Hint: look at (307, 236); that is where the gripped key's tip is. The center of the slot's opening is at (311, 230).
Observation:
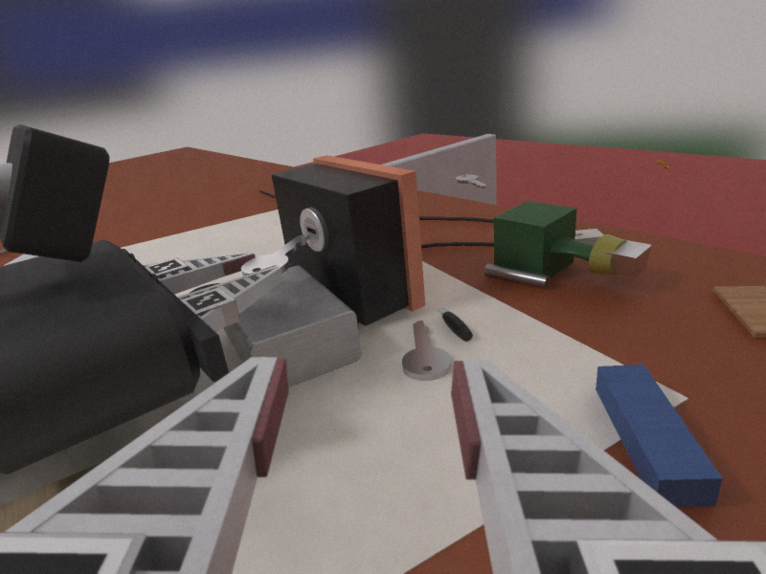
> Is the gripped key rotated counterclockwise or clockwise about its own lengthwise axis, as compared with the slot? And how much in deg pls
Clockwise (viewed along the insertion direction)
Can't tell exactly from this view: probably between 15° clockwise and 16° counterclockwise. I'd look again from closer, or from another side.
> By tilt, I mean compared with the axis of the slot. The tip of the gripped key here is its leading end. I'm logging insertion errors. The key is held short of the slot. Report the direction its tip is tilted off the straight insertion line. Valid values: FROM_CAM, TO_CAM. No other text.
FROM_CAM
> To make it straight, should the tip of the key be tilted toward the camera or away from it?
The tip should be tilted 24° toward the camera.
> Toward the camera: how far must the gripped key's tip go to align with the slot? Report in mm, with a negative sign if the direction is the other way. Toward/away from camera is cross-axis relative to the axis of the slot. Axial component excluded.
5.0
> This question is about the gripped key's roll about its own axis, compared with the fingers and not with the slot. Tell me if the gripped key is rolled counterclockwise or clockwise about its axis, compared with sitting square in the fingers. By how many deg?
Hard to tell from this view: probably between 5° clockwise and 25° counterclockwise. I'd look again from closer, or from another side.
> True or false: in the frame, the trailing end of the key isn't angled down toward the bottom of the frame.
False
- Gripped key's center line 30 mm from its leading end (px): (273, 260)
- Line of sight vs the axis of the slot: 63°
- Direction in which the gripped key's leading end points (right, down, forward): [0.42, -0.47, 0.78]
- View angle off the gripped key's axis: 41°
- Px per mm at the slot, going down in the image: 2.0
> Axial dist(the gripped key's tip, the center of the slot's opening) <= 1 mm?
Yes
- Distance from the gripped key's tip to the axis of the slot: 5.4 mm
